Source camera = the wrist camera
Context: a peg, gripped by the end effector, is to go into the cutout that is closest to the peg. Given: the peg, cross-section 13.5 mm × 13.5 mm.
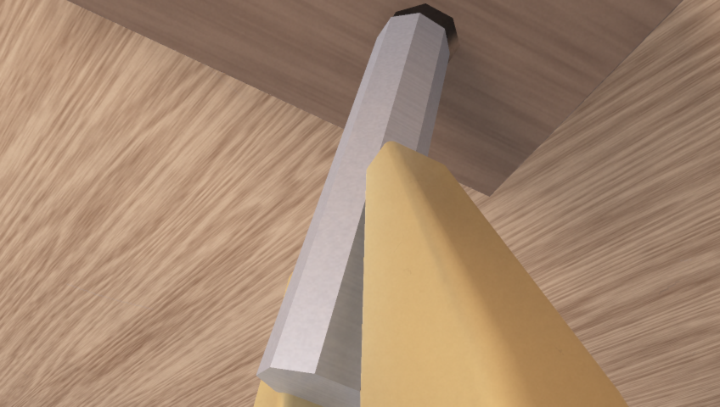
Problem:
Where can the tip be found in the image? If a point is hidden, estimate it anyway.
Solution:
[413, 45]

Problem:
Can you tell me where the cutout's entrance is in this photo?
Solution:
[420, 41]

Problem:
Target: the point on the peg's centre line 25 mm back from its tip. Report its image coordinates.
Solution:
[387, 135]

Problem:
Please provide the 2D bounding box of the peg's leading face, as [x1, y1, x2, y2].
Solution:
[378, 13, 448, 74]

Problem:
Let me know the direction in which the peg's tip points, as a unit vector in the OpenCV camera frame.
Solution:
[0.23, -0.79, 0.57]

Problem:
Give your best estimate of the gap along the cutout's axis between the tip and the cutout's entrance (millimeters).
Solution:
2.2

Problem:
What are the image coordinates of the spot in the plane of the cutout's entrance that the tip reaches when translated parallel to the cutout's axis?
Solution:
[414, 40]

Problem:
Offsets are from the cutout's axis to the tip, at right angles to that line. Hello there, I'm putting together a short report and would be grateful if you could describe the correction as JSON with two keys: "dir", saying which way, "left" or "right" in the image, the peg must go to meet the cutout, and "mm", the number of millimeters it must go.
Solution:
{"dir": "right", "mm": 1.3}

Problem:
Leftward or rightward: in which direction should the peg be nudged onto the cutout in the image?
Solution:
Rightward

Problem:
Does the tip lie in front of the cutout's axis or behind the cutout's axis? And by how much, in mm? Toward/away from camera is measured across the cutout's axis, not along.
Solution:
0.0 mm

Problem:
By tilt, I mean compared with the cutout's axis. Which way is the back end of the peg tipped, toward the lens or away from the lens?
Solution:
Away from the lens

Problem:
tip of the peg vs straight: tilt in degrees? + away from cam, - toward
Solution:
-8°

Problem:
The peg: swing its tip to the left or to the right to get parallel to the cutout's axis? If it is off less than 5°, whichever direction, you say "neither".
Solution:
neither

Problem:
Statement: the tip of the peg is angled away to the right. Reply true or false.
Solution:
true
